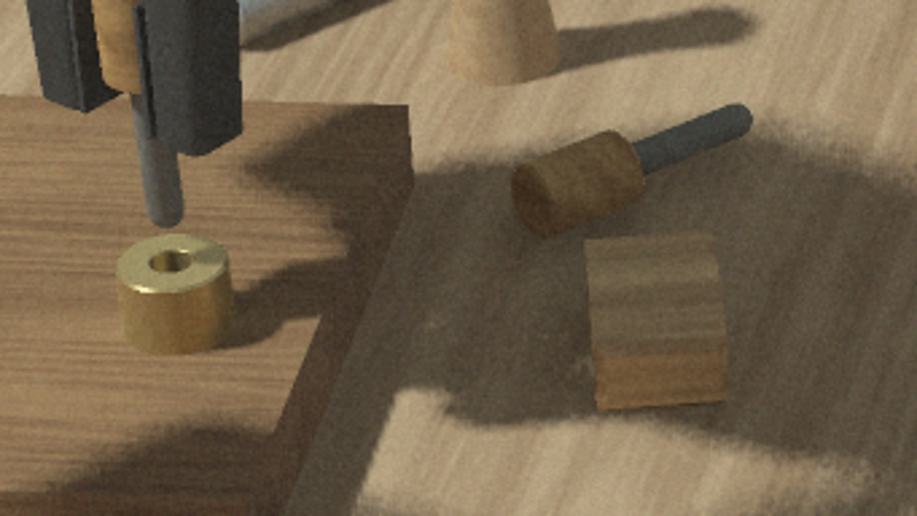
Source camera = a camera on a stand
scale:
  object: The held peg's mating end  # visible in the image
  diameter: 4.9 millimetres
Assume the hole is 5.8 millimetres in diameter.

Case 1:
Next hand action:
It's lined up and straight, so slide it straight in.
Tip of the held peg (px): (168, 225)
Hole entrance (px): (171, 261)
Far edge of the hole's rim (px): (170, 249)
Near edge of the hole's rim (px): (173, 272)
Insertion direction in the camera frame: [0.10, 0.80, 0.59]
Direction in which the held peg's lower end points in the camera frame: [0.11, 0.80, 0.59]
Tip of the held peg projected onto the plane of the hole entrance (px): (172, 260)
